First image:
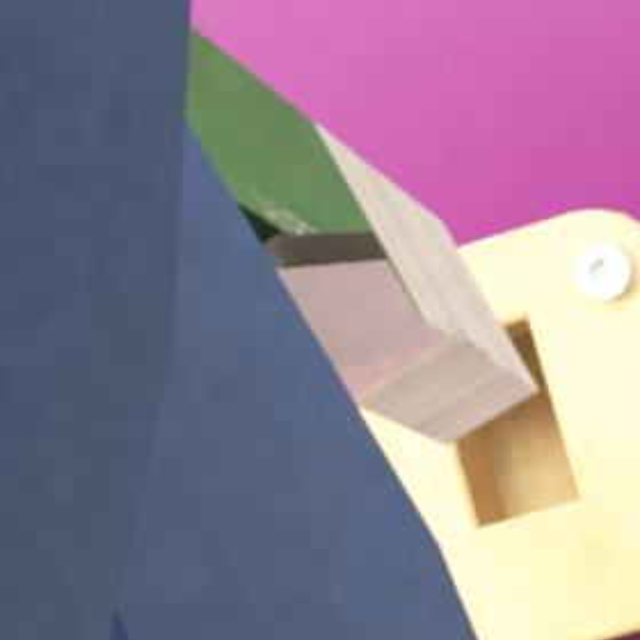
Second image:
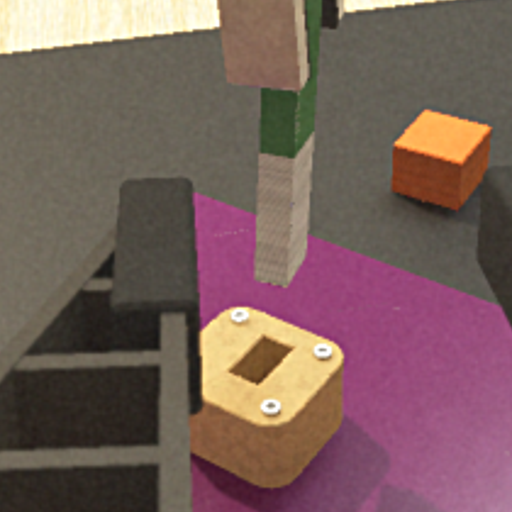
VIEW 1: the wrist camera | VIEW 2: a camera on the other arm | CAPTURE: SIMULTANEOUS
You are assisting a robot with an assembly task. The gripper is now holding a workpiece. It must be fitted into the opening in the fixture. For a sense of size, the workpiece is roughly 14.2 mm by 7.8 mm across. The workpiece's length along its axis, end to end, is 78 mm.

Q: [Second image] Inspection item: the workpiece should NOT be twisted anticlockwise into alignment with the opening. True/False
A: True
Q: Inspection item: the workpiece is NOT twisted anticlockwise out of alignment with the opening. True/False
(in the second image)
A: False
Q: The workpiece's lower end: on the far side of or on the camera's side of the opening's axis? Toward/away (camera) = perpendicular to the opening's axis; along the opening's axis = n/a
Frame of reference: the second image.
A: Far side
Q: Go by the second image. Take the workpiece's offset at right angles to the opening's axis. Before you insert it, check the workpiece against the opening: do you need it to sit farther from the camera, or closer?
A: Closer
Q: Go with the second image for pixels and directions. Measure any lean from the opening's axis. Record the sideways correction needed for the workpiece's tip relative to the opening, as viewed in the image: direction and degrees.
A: Right, 4°
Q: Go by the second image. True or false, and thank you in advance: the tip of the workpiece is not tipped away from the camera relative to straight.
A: True
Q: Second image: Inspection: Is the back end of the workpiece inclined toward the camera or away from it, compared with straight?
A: The back end is inclined 6° away from the camera.
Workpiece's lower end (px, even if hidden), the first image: (445, 334)
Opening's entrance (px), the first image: (503, 423)
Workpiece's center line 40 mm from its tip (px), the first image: (275, 228)
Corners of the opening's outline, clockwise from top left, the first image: (426, 348), (527, 317), (581, 499), (478, 528)
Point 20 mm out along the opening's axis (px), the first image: (453, 422)
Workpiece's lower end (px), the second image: (280, 269)
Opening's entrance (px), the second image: (261, 359)
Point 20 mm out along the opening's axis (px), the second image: (258, 295)
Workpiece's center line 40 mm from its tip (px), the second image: (288, 111)
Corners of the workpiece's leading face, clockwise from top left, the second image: (275, 252), (303, 258), (285, 287), (256, 280)
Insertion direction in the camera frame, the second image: [0.06, 0.78, 0.62]
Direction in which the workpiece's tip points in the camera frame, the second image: [0.00, 0.84, 0.54]
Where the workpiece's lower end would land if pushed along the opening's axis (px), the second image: (282, 348)
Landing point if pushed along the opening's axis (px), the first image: (507, 345)
